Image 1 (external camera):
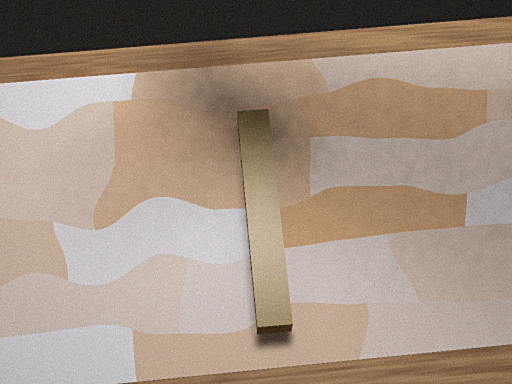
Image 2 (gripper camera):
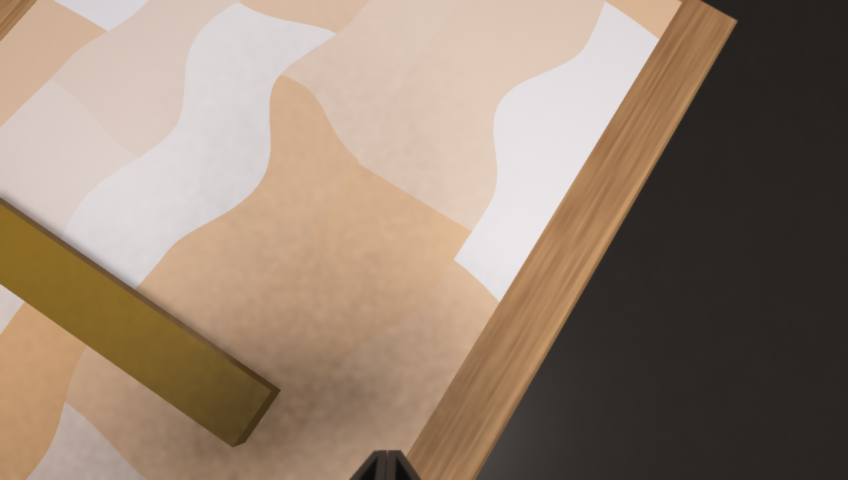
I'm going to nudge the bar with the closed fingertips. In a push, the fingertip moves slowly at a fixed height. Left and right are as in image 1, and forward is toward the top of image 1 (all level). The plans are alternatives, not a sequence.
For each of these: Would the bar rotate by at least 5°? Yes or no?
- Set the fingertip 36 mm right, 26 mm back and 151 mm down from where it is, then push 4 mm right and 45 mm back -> No
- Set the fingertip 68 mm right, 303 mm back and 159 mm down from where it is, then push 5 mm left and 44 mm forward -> No
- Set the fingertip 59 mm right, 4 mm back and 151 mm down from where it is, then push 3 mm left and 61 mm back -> No
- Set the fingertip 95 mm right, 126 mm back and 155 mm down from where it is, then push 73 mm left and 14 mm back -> Yes
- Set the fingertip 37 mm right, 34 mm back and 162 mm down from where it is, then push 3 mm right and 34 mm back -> No
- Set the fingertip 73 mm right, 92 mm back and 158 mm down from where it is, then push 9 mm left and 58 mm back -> No
